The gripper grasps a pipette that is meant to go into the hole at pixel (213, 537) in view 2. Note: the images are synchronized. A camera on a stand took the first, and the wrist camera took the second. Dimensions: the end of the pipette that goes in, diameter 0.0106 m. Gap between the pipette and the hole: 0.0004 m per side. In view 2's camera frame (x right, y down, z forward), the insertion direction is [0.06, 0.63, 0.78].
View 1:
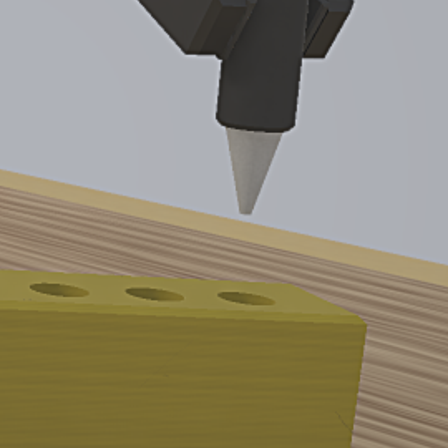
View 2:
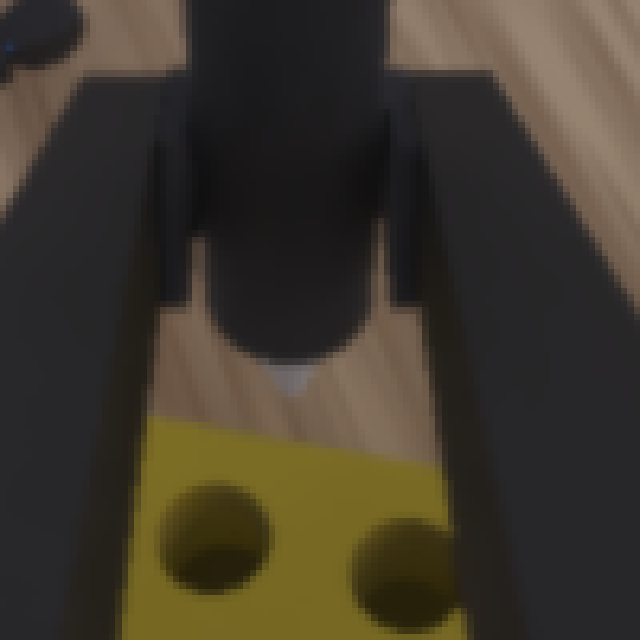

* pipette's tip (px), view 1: (245, 213)
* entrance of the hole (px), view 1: (246, 298)
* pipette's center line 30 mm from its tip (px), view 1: (262, 51)
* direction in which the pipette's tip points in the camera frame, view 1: [-0.07, 0.99, 0.15]
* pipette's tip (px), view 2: (290, 386)
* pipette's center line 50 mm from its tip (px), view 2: (287, 44)
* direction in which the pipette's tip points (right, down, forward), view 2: [0.02, 0.64, 0.76]
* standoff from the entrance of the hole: 18 mm
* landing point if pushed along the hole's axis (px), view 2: (298, 469)
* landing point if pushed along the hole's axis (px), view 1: (233, 307)
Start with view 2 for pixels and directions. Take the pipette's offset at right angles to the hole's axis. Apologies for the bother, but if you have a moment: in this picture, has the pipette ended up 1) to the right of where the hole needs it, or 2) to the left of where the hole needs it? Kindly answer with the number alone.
1
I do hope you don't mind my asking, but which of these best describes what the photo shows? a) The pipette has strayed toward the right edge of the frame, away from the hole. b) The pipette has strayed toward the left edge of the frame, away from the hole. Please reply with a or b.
a
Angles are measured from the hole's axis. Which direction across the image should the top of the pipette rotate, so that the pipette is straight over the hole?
Left
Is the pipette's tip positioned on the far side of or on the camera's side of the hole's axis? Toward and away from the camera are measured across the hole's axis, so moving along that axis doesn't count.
far side
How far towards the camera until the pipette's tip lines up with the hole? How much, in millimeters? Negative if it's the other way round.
6
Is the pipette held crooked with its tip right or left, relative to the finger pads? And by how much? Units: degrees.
0°
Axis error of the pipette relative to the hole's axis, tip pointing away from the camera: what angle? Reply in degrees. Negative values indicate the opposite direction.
-1
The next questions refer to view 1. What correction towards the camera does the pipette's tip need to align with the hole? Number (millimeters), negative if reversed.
-11
